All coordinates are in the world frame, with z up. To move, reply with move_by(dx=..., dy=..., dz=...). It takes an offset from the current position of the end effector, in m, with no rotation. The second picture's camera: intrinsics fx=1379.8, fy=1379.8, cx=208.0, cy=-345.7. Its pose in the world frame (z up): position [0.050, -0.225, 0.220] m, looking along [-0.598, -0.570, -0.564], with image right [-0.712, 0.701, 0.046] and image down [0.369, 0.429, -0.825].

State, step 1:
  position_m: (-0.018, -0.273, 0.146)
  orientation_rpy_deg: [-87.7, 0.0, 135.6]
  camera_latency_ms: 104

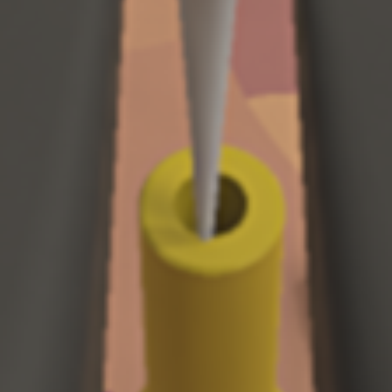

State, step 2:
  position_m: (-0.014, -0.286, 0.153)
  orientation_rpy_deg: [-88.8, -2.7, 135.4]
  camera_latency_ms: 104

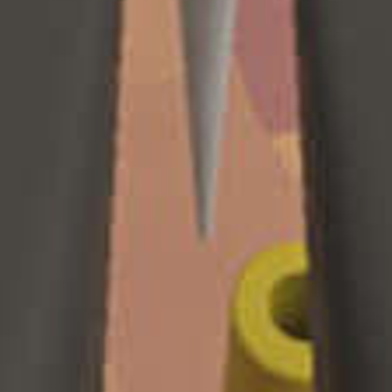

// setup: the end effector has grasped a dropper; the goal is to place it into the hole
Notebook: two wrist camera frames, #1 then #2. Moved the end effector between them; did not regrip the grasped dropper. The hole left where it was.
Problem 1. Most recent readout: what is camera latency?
104 ms
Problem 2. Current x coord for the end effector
-0.014
